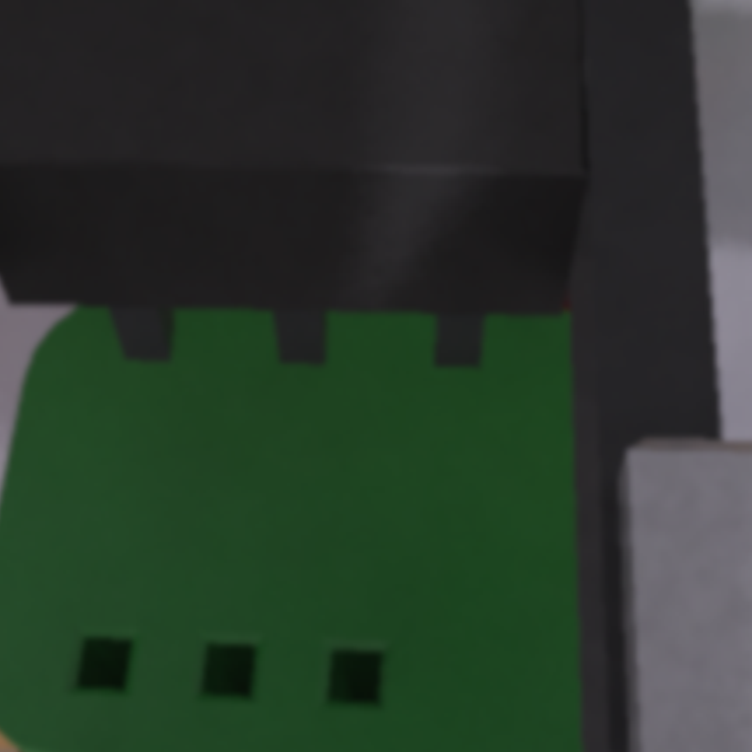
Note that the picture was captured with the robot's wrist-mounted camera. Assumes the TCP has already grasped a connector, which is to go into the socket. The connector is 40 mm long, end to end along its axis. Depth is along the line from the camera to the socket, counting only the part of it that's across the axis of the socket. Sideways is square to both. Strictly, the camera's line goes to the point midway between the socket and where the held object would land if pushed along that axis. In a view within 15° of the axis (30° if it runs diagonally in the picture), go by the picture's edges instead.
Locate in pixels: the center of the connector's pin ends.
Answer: [303, 343]
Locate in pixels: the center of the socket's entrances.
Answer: [227, 667]
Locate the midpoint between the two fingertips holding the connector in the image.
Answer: [286, 43]
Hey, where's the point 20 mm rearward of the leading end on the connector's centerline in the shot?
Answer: [290, 224]
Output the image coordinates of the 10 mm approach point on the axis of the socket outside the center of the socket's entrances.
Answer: [208, 635]
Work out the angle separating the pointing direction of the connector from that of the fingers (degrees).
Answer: 90
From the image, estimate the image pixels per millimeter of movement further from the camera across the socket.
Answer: 10.4
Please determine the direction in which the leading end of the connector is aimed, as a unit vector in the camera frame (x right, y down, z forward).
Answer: [0.00, 0.52, 0.85]
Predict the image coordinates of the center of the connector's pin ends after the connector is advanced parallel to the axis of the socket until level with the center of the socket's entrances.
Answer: [363, 528]
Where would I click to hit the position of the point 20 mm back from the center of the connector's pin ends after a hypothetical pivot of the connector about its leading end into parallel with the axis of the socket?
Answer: [263, 217]
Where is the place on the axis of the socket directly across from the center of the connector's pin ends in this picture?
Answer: [130, 509]
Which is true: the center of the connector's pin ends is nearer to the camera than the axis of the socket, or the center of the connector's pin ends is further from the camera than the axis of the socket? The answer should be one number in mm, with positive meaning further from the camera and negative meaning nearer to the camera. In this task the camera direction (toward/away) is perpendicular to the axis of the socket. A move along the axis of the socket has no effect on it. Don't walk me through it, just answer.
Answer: 6.4
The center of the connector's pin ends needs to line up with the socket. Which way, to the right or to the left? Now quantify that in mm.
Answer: 17.0 mm left
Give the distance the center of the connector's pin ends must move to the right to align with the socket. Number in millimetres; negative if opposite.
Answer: -17.0
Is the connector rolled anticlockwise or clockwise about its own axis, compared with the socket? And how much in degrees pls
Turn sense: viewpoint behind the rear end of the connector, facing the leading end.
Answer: 3° anticlockwise
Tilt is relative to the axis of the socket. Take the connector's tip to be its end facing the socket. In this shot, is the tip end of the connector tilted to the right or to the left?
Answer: It's tilted to the left.
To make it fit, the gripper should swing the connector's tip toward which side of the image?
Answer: Right
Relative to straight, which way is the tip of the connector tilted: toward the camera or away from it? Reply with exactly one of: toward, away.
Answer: away
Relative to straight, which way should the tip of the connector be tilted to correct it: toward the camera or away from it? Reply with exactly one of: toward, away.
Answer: toward
